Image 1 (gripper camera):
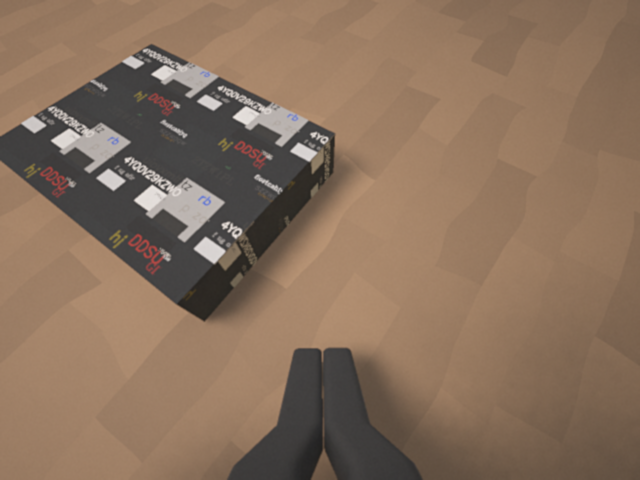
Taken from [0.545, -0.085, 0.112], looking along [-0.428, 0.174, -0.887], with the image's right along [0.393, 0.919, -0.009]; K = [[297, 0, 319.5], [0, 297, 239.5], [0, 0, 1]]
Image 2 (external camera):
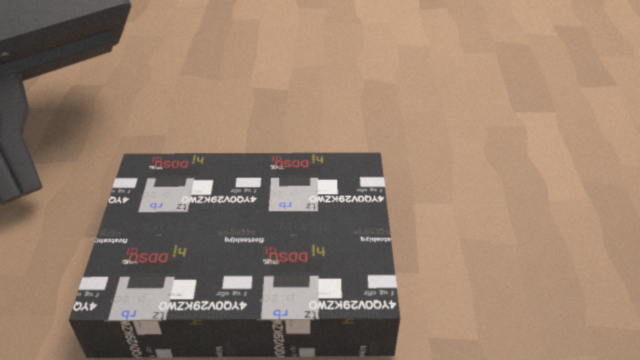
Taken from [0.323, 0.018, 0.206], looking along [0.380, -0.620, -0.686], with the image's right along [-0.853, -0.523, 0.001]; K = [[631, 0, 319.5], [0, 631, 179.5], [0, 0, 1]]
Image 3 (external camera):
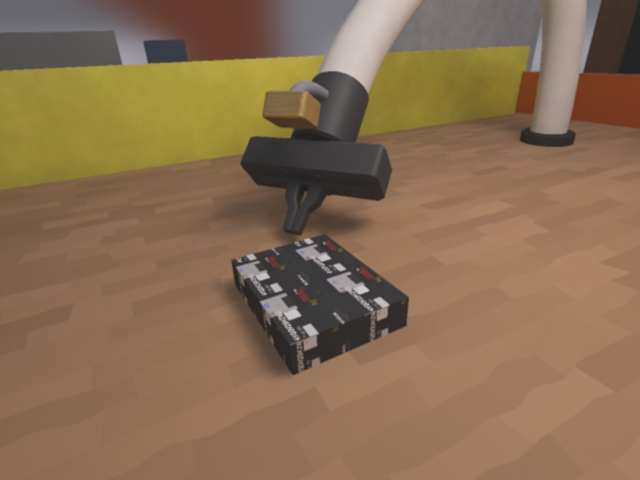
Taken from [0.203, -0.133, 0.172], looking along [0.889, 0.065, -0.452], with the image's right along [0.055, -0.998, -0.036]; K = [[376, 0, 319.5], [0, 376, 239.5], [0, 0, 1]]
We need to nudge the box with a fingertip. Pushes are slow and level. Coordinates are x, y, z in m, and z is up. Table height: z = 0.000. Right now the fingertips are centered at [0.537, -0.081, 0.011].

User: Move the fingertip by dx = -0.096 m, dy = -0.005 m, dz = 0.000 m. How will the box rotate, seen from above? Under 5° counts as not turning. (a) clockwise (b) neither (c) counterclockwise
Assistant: c

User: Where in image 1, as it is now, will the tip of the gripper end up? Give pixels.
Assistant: [227, 156]

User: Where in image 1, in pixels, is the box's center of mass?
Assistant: [173, 160]

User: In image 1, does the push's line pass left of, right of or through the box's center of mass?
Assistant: Right of it
